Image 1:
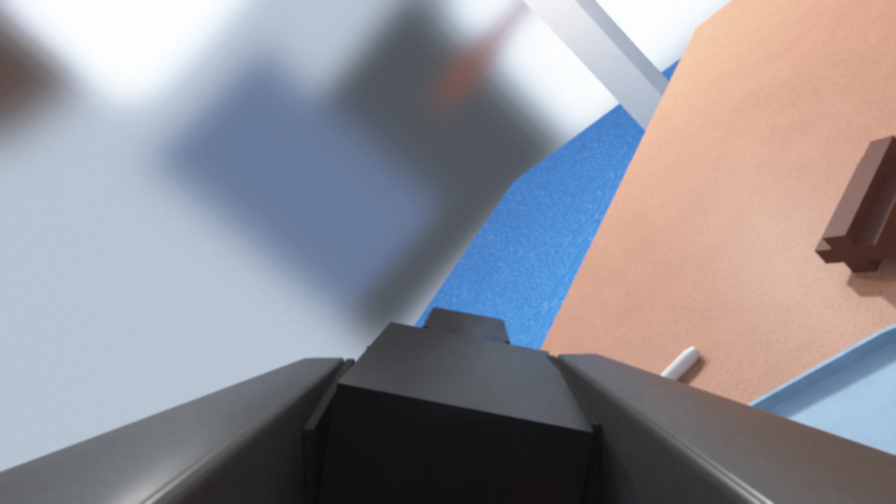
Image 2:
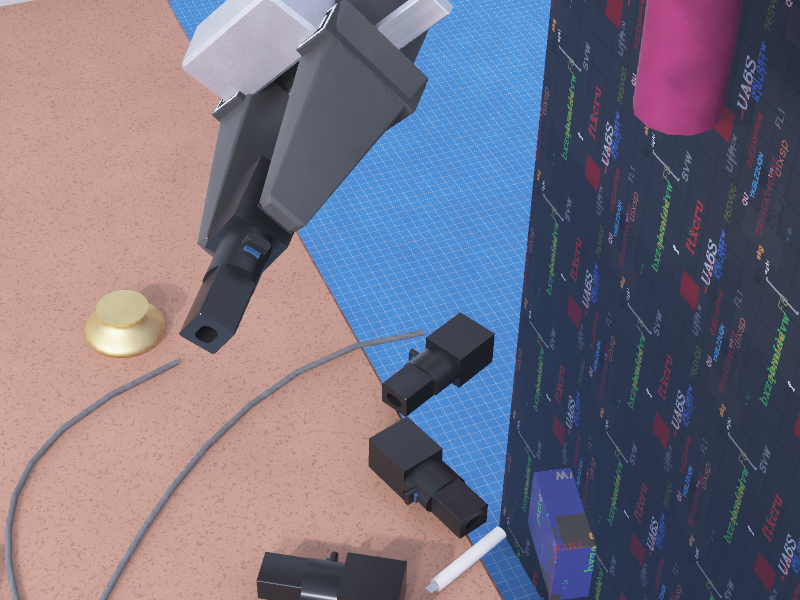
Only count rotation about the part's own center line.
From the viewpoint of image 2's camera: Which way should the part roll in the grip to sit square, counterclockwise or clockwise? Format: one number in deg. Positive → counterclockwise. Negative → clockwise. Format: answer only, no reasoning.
-11
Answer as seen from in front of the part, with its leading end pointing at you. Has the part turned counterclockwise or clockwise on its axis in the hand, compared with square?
Counterclockwise
